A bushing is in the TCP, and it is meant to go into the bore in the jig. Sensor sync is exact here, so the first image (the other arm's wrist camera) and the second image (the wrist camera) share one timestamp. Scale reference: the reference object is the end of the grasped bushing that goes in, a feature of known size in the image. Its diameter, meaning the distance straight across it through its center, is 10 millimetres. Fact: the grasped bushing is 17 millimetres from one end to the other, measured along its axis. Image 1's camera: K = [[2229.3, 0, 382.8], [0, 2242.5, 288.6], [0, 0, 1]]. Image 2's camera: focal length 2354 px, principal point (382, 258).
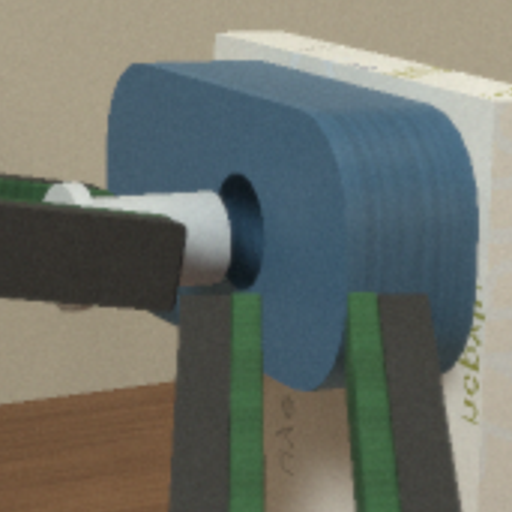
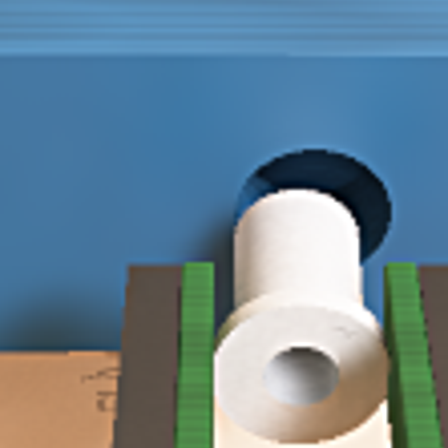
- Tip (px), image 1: (211, 237)
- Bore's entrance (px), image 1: (238, 231)
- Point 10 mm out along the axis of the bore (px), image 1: (153, 237)
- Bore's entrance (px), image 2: (313, 214)
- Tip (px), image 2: (296, 241)
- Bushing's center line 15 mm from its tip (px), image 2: (300, 357)
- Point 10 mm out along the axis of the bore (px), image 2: (316, 288)
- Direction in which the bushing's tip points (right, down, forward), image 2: [-0.05, -0.59, 0.80]
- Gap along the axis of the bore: 0.0026 m
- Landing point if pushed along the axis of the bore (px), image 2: (295, 222)
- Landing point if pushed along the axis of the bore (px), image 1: (233, 236)
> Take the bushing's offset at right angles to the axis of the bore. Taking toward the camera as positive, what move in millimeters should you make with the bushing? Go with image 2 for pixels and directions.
0.7 mm
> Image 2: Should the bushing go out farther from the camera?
No
